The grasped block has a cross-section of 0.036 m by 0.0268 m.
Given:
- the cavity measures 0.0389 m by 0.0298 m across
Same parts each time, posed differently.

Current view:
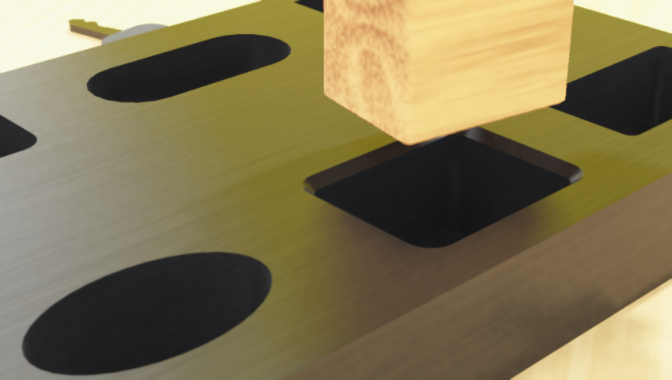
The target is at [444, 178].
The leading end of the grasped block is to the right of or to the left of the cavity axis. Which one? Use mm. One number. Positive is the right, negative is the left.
-0.7
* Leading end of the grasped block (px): [443, 99]
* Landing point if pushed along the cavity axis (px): [441, 151]

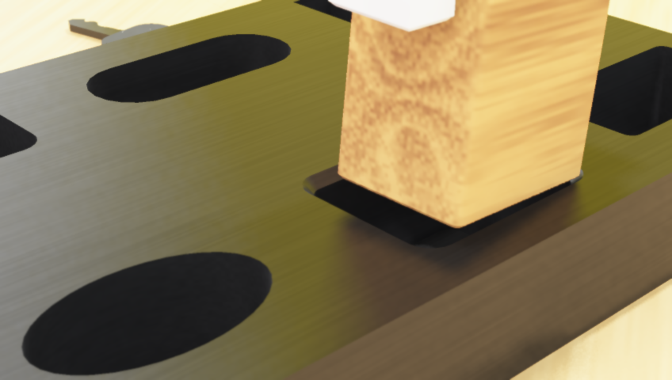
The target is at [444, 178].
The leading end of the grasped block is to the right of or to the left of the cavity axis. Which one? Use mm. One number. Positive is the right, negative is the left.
2.9
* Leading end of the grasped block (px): [460, 176]
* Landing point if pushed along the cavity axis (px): [460, 188]

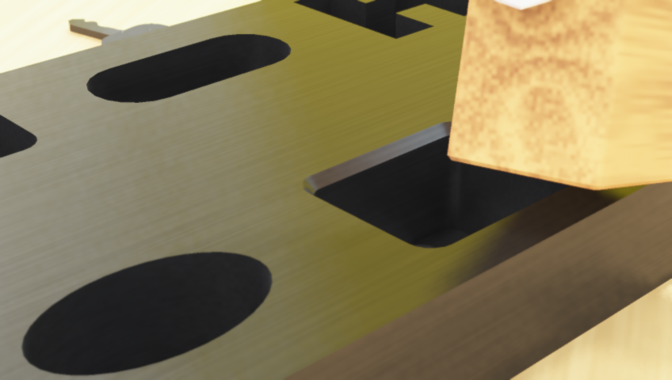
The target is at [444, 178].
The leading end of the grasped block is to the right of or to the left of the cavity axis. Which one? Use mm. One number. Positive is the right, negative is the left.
21.0
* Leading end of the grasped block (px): [569, 170]
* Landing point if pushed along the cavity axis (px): [564, 213]

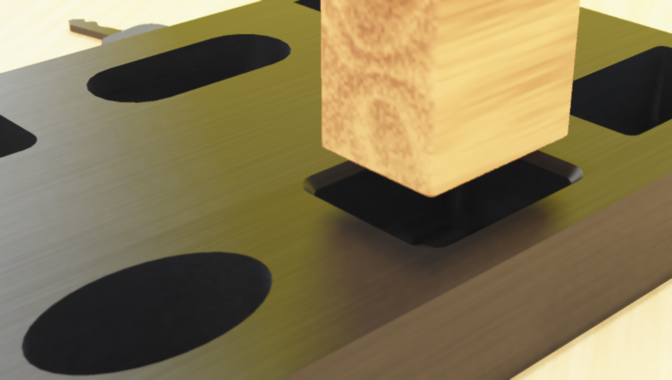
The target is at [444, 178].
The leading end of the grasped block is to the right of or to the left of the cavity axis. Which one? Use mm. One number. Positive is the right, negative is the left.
0.0
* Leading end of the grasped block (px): [445, 142]
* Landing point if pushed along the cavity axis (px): [444, 178]

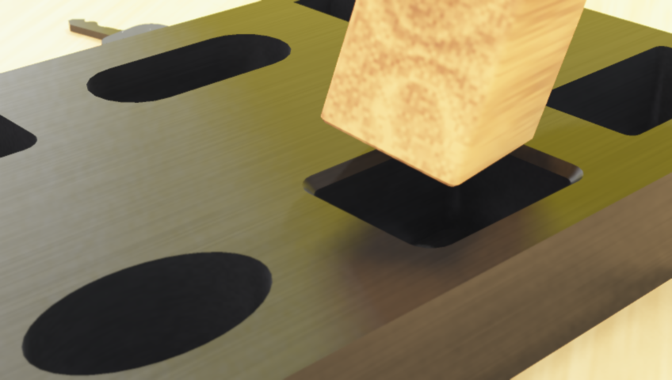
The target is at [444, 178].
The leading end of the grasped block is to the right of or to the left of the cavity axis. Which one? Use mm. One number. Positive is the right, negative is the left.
-2.8
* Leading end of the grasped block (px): [430, 130]
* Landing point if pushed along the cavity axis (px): [428, 171]

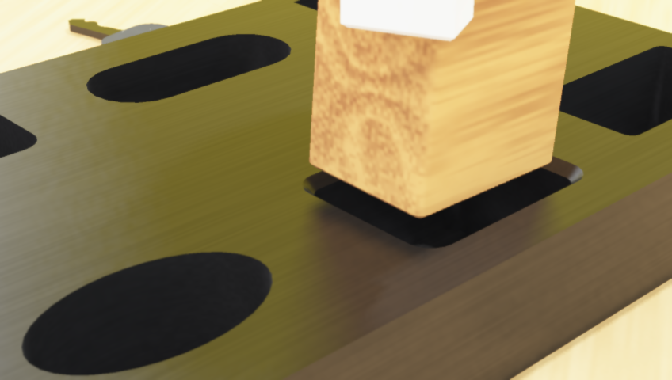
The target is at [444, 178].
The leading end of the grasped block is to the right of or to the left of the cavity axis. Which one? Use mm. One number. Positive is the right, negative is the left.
-2.3
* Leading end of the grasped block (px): [431, 164]
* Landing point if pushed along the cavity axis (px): [431, 178]

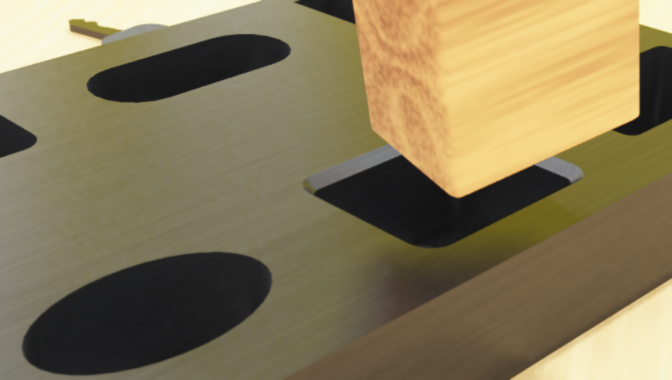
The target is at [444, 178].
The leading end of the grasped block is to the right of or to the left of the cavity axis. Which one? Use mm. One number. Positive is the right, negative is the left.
9.4
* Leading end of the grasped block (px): [502, 123]
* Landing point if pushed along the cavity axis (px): [497, 205]

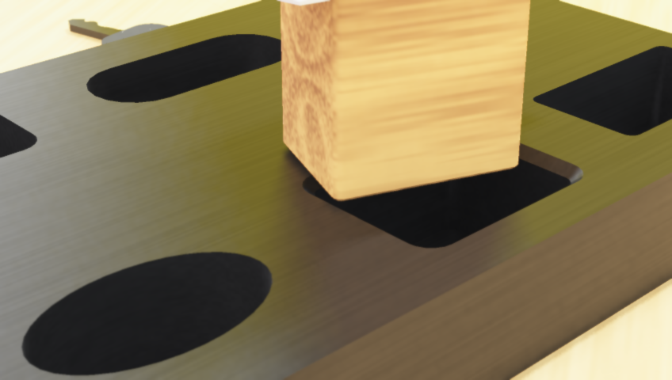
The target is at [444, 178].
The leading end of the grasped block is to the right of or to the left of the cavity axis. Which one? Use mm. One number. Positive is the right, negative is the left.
-8.4
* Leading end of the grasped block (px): [398, 155]
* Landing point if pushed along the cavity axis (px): [398, 157]
